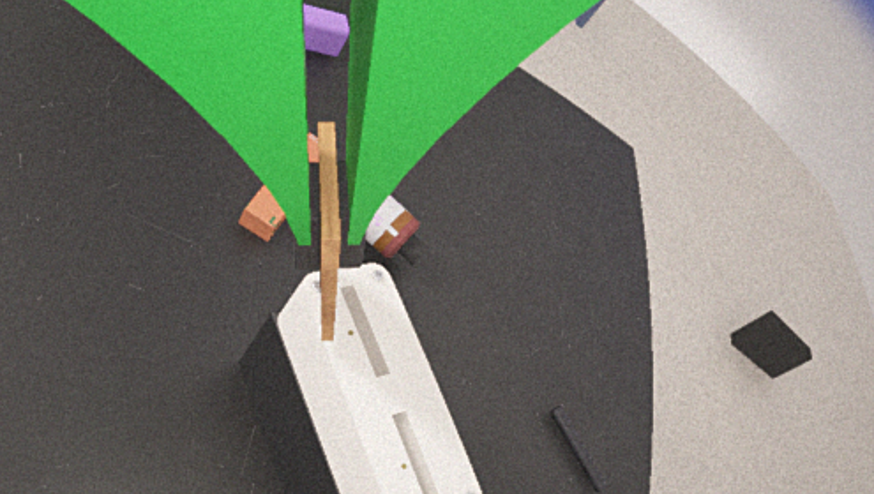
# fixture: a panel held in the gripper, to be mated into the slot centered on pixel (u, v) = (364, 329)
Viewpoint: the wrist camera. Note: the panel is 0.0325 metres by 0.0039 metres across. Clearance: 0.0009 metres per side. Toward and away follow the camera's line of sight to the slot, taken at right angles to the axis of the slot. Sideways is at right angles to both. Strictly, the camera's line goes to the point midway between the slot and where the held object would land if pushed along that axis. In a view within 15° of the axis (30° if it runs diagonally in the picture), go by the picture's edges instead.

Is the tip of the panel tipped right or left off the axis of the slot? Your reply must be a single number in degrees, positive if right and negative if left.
13

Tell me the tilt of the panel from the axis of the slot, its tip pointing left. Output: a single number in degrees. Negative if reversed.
-13

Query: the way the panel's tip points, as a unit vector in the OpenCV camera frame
[0.02, 0.37, 0.93]

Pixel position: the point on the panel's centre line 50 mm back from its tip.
(327, 215)

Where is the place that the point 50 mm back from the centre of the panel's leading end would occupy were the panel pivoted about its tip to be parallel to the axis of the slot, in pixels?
(395, 206)

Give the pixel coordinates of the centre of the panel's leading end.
(326, 295)

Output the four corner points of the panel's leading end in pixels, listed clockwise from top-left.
(319, 251), (330, 251), (333, 341), (321, 341)

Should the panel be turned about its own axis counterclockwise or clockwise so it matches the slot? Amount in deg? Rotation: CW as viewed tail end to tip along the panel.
counterclockwise, 19°

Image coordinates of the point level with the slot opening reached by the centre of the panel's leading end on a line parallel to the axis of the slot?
(319, 303)

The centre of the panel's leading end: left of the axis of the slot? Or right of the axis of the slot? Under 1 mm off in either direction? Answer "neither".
left

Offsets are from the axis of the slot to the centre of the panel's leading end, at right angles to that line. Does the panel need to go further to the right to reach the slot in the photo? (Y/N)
Y

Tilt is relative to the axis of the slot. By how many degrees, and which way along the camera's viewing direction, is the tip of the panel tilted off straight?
18° away from the camera

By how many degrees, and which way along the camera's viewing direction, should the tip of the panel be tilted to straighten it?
18° toward the camera
